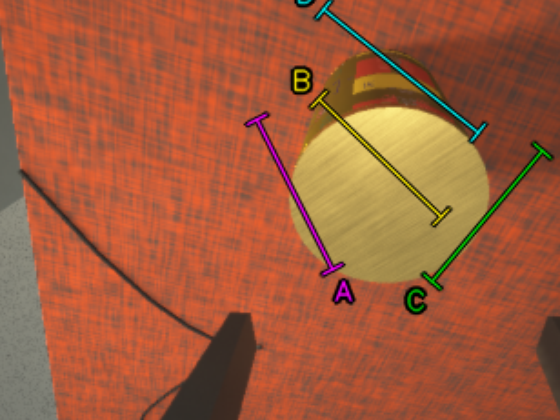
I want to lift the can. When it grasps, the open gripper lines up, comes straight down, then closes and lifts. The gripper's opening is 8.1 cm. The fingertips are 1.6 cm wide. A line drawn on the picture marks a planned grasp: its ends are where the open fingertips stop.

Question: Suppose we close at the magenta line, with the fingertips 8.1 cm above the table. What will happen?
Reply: It slips out as the fingers close.
